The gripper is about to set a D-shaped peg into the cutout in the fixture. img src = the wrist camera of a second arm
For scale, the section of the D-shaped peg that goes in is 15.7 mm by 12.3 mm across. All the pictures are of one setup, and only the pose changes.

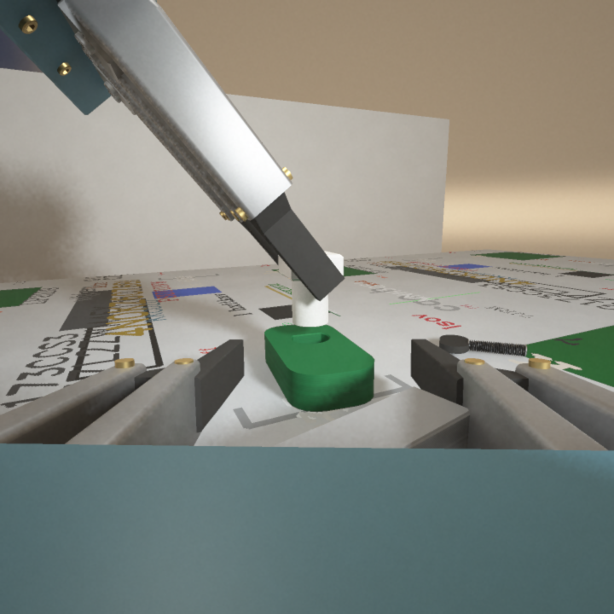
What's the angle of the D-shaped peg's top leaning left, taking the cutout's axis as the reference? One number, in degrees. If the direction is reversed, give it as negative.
0

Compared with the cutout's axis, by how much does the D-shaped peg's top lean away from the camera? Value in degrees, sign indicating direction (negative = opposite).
0

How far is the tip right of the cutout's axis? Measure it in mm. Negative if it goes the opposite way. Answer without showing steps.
0

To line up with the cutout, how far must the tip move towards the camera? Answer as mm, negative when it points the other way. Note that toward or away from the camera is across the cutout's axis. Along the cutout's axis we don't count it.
0

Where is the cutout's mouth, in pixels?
(310, 337)

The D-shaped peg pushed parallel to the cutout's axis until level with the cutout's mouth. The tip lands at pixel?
(310, 337)

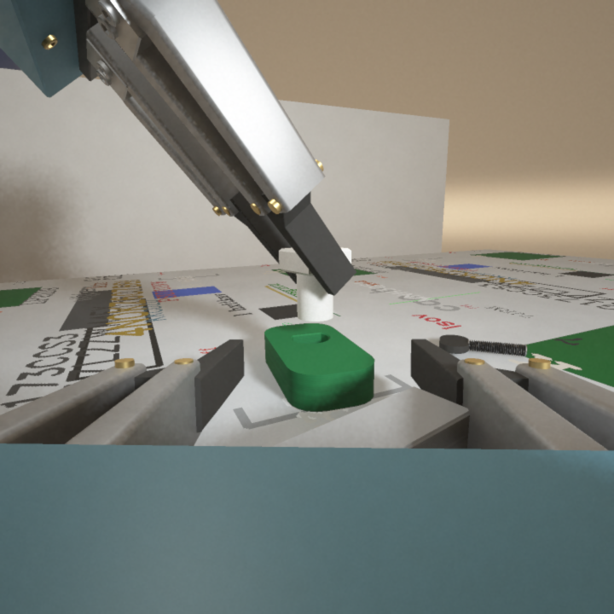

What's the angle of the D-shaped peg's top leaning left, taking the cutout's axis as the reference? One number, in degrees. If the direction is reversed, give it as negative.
0

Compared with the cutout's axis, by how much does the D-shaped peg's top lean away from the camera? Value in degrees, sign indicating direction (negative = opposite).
0

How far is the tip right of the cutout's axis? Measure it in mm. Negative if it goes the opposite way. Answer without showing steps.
2

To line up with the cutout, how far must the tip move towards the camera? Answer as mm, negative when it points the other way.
1

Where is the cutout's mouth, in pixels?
(310, 337)

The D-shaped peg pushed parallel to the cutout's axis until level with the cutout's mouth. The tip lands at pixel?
(315, 336)

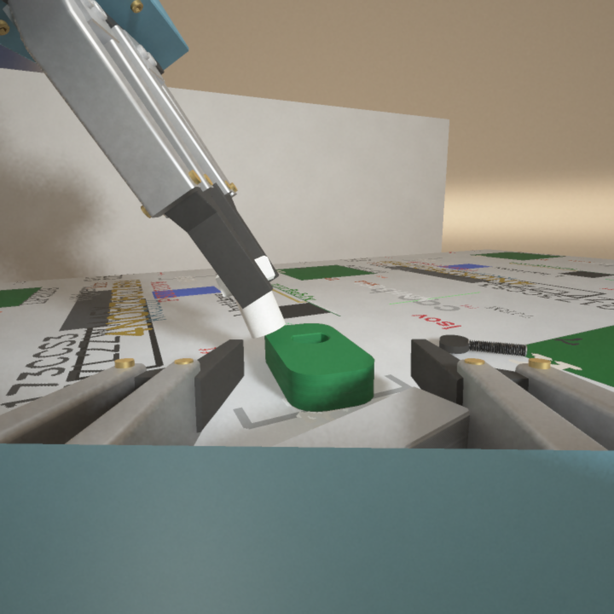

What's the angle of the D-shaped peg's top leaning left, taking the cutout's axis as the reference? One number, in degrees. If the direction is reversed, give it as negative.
21

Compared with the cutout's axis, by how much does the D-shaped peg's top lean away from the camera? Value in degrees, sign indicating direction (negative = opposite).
5

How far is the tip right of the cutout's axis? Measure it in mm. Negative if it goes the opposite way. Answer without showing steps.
-18

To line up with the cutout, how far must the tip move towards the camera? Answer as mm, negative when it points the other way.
-3

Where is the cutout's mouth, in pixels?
(310, 337)

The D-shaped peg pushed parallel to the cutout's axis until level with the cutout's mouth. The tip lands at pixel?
(269, 340)

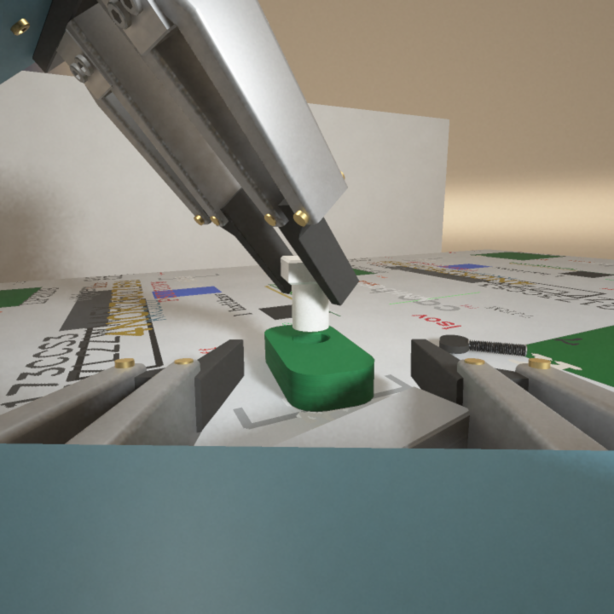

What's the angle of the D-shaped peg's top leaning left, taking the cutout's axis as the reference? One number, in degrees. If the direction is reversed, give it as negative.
-1

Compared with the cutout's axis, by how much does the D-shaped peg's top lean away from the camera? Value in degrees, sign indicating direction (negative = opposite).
1

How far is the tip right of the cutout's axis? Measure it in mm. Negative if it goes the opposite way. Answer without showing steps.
0

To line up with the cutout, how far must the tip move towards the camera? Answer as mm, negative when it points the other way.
-3

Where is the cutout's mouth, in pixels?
(310, 337)

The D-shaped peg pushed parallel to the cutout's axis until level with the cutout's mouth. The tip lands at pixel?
(310, 339)

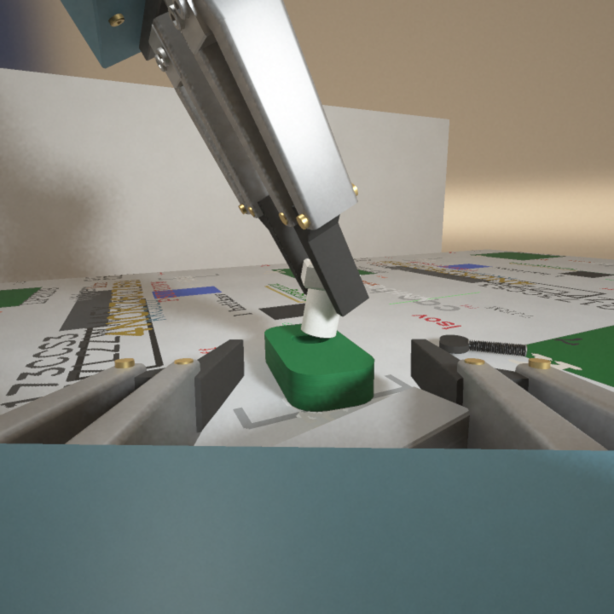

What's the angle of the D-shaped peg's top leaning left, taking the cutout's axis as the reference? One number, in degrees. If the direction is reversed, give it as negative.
-11

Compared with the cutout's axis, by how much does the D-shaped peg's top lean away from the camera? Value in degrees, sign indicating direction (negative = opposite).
0

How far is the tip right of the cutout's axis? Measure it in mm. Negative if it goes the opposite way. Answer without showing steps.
3

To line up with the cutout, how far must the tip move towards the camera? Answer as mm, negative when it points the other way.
0

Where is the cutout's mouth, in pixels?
(310, 337)

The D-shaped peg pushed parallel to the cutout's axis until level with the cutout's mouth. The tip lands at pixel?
(318, 337)
